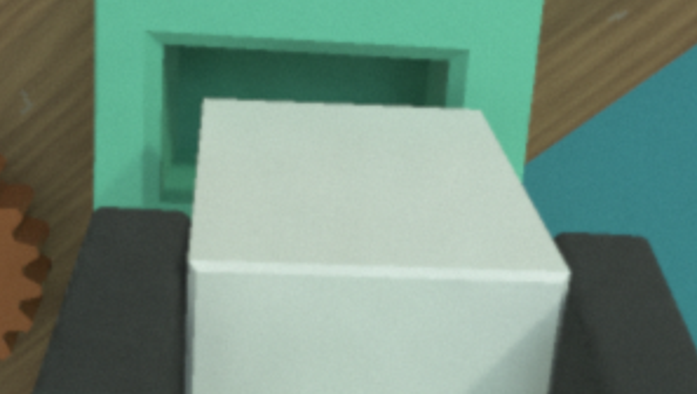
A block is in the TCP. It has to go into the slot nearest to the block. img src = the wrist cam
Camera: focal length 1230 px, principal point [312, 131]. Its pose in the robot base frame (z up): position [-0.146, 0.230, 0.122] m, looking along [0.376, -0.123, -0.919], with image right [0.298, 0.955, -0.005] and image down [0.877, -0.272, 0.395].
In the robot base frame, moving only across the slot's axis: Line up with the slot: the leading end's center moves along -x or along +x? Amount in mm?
5 mm -x

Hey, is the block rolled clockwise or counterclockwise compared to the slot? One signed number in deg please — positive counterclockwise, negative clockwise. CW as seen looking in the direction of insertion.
0

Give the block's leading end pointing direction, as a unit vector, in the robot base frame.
[0.04, -0.07, -1.00]

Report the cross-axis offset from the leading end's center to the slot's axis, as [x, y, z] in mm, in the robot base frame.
[-4.8, -3.1, -0.3]

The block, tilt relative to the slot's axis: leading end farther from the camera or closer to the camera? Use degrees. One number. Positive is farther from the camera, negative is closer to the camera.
-2

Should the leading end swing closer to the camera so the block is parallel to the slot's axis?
no

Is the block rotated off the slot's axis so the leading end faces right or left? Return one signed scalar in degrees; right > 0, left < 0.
-3

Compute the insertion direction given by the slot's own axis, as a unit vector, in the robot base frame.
[0.09, -0.03, -1.00]

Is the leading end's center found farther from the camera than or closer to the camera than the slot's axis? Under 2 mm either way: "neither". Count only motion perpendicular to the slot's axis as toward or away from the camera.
farther

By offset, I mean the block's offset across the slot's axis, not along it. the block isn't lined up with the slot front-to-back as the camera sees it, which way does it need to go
forward, toward the camera
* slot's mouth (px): [301, 137]
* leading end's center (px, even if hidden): [337, 174]
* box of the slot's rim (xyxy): [157, 47, 451, 223]
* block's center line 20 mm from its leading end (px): [350, 245]
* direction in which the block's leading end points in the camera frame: [-0.05, -0.34, 0.94]
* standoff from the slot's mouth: 3 mm
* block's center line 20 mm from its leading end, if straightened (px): [341, 238]
